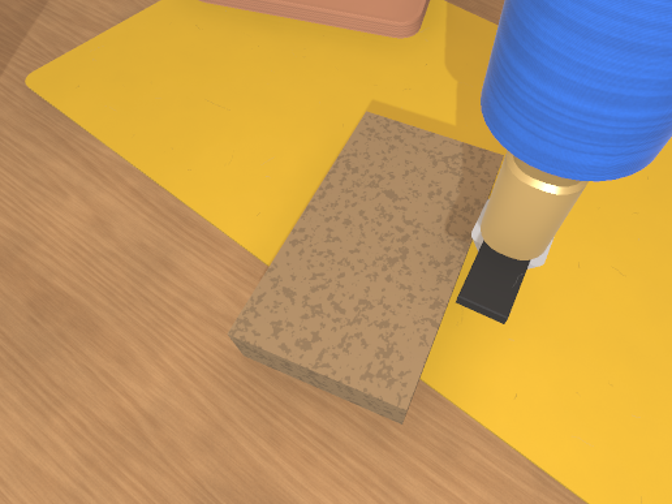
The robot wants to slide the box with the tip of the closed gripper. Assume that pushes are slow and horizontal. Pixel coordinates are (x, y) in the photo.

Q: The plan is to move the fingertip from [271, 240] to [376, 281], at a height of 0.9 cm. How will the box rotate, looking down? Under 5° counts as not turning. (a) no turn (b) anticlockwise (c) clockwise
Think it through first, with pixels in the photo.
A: In the photo, it goes mostly right.
The center of mass is at [382, 249]. Projected to the push's height, it's at [381, 254].
The push's line passes below the center of mass.
Pushing right, below the center of mass, turns it counterclockwise.
Answer: b
